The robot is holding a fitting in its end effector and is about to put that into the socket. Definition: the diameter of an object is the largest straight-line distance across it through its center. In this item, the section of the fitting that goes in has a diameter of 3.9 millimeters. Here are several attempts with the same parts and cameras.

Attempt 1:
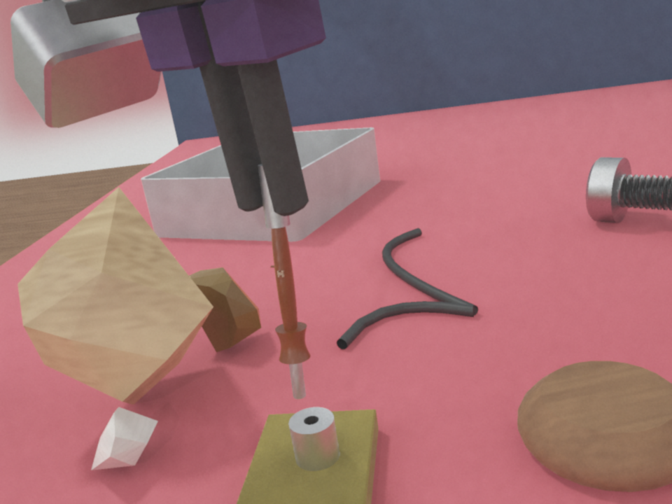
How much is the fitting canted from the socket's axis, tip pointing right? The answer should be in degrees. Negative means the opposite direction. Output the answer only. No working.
-3
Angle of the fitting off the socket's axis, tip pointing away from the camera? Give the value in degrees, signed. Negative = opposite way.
-5
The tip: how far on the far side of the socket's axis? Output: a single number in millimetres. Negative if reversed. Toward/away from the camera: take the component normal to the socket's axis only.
-2
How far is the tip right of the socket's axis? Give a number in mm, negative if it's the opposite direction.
-2
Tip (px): (299, 396)
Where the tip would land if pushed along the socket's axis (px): (305, 425)

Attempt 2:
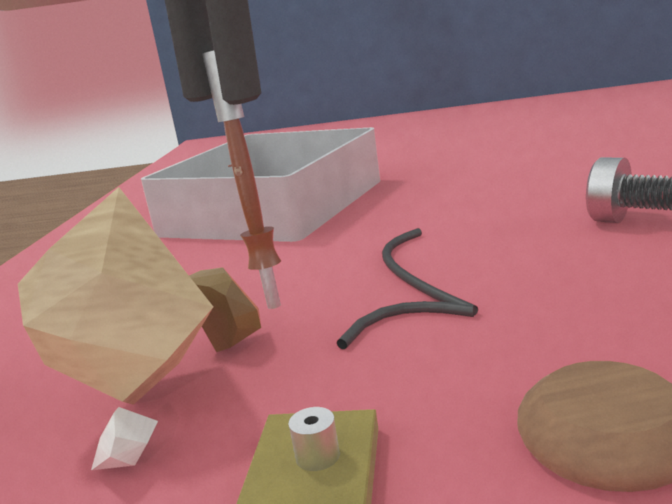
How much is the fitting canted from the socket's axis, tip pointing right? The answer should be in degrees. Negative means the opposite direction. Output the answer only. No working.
+2
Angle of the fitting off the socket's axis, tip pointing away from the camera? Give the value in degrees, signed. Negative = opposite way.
-6
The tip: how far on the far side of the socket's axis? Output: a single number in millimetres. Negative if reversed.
-4
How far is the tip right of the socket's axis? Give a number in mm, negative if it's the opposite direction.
-5
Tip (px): (274, 306)
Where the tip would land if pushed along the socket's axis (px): (297, 430)

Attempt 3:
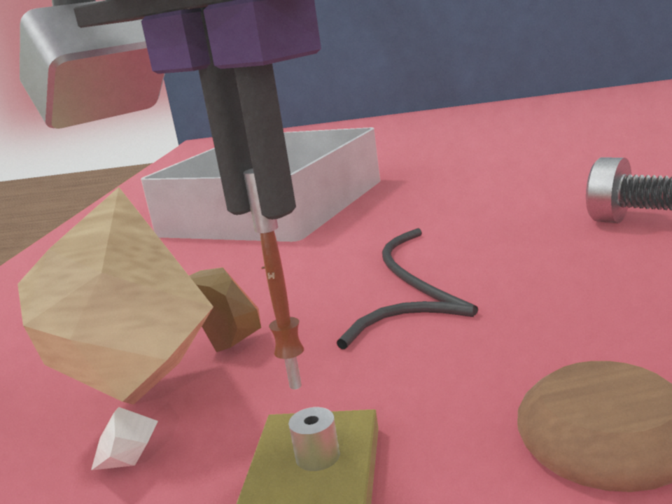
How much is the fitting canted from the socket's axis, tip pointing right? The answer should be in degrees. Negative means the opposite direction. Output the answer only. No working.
0
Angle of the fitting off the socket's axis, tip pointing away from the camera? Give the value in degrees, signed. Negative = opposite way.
0
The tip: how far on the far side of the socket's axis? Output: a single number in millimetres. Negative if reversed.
+8
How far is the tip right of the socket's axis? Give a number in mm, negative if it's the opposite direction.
-3
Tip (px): (295, 386)
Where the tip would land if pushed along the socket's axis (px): (299, 408)

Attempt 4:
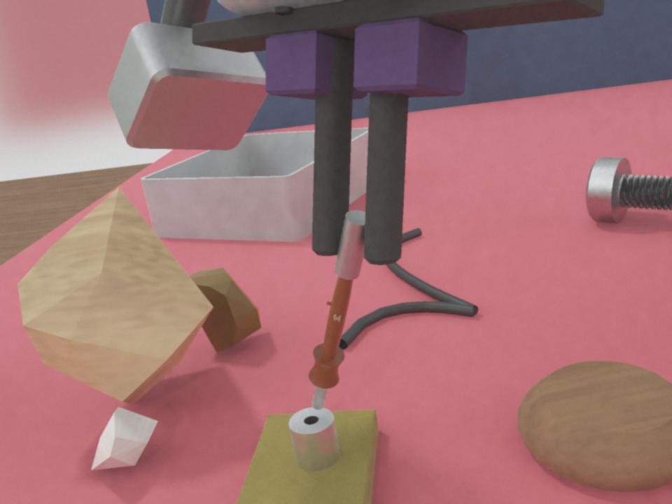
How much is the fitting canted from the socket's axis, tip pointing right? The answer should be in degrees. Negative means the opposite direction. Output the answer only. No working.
-15
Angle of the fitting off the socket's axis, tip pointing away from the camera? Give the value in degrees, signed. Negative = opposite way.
+18
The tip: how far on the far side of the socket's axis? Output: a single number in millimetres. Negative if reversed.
+2
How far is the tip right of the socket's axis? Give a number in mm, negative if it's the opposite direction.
+3
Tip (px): (317, 405)
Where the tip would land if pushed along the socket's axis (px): (319, 414)

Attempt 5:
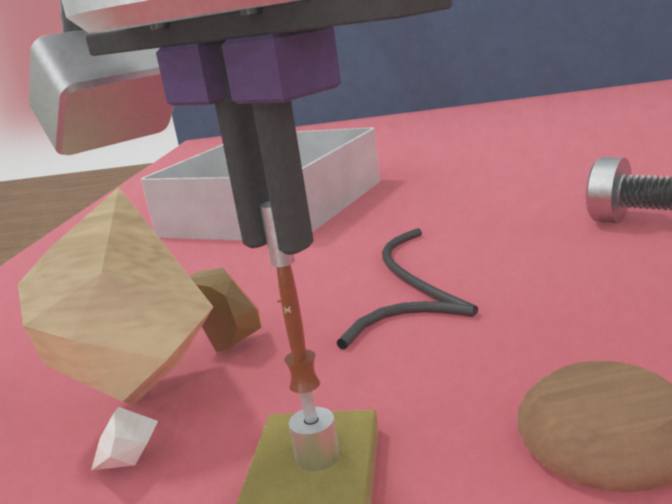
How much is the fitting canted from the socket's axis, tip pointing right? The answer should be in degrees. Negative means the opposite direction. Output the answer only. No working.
0
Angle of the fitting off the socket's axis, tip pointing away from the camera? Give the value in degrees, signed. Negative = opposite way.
0
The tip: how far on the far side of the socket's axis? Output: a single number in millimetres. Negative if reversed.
0
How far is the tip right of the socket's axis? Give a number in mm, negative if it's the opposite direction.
0
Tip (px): (311, 419)
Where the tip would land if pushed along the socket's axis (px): (311, 420)

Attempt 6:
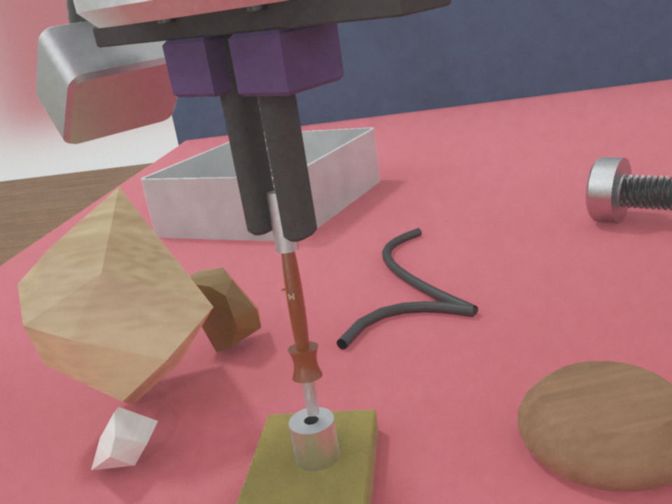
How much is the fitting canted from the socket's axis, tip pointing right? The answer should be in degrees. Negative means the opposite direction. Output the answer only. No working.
-1
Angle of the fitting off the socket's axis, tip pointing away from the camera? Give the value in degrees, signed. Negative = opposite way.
-6
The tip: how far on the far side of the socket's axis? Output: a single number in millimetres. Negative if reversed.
+1
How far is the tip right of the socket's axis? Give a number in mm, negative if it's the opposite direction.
+1
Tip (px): (313, 413)
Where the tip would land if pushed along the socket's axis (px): (314, 417)
